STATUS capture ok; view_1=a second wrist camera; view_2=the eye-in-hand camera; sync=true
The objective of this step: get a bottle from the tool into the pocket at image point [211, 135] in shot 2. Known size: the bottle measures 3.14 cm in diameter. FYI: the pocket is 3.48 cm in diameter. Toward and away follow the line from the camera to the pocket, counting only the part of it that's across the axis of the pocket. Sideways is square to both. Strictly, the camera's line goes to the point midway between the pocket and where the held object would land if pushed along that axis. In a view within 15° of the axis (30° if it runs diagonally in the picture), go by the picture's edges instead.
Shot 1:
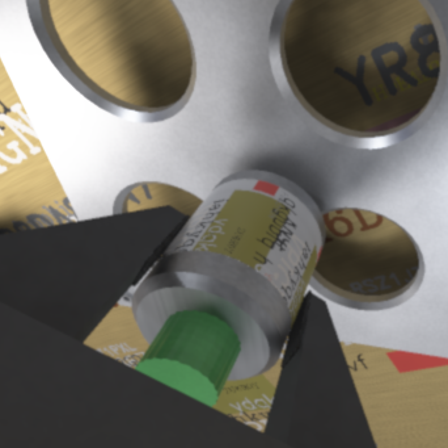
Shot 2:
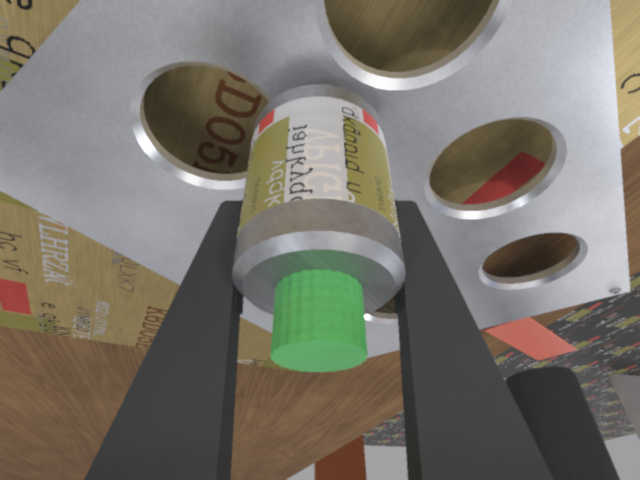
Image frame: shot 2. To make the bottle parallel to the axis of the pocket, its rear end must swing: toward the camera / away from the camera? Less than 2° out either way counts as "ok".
Toward
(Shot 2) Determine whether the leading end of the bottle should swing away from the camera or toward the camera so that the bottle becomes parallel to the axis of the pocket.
Away
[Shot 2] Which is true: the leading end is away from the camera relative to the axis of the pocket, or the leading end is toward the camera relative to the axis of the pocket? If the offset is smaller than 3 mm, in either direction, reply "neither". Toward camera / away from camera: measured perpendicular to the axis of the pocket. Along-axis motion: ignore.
Toward
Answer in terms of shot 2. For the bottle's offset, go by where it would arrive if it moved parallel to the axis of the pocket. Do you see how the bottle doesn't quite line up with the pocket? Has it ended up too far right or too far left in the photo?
It's ended up too far right.
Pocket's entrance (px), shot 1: [358, 263]
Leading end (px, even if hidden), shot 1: [269, 219]
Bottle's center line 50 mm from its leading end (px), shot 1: [186, 367]
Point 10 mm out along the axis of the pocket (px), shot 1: [350, 287]
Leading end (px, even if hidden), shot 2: [318, 137]
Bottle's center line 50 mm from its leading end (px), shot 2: [319, 331]
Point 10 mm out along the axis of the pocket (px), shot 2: [204, 161]
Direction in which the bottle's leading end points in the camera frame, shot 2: [-0.01, -0.81, 0.59]
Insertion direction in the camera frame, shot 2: [-0.02, -0.78, 0.62]
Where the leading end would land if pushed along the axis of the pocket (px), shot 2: [318, 129]
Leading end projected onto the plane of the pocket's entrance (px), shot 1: [273, 212]
